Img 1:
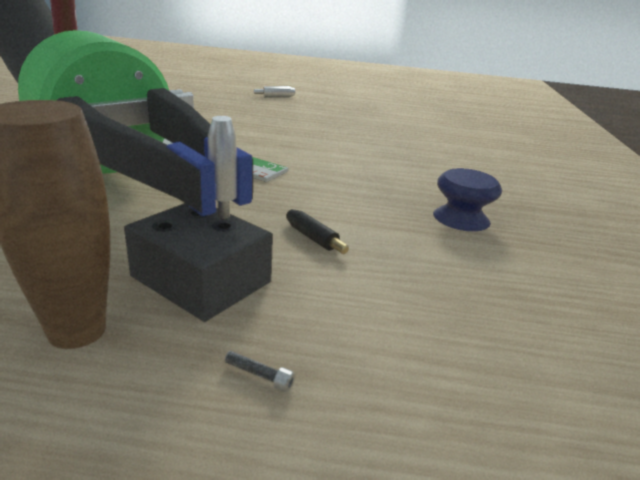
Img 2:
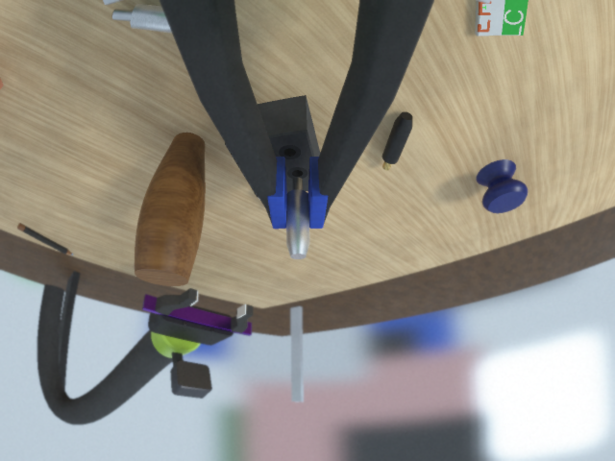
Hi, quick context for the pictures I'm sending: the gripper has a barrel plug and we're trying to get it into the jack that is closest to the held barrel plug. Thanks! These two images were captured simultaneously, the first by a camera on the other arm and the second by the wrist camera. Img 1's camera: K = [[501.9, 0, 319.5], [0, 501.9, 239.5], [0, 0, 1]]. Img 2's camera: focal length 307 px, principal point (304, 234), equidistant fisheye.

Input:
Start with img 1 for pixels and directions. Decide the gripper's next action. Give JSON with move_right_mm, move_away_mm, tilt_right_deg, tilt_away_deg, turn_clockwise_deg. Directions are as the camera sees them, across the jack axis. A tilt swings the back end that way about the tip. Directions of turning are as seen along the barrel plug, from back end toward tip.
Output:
{"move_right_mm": 0.1, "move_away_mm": -0.2, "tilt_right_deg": 0, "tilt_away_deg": 0, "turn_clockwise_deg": 0}

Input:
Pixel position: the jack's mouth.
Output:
(224, 225)

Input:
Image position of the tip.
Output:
(223, 217)

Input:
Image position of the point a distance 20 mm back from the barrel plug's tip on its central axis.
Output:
(223, 177)

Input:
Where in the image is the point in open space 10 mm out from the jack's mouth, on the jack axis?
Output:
(223, 206)

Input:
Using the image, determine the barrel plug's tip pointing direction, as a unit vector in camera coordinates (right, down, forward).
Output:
[-0.08, 0.87, 0.49]

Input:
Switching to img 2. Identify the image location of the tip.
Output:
(297, 179)

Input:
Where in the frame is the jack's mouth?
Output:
(297, 173)

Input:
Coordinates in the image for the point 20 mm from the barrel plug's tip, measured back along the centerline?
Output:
(297, 210)

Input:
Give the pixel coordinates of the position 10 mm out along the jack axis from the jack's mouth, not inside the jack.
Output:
(297, 188)

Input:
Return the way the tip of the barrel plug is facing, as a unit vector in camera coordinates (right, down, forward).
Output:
[-0.02, -0.90, 0.44]

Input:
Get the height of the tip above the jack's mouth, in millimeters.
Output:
4.1

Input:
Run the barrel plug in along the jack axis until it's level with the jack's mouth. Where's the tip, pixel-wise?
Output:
(297, 173)

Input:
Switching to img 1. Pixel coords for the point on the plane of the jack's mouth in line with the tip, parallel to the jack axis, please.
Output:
(223, 225)
